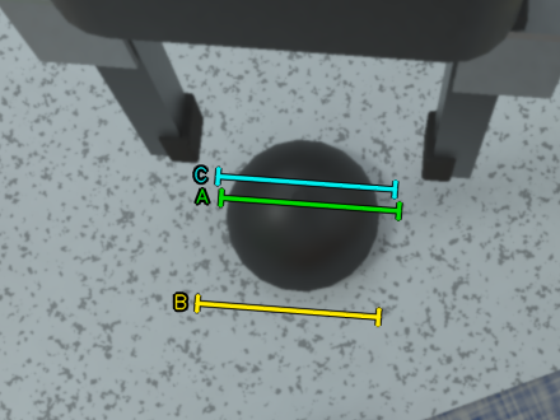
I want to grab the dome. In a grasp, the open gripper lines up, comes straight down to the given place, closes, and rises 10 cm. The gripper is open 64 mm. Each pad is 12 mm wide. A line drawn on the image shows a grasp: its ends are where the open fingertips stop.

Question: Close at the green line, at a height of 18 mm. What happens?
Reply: It slips out of the fingers as they lift.
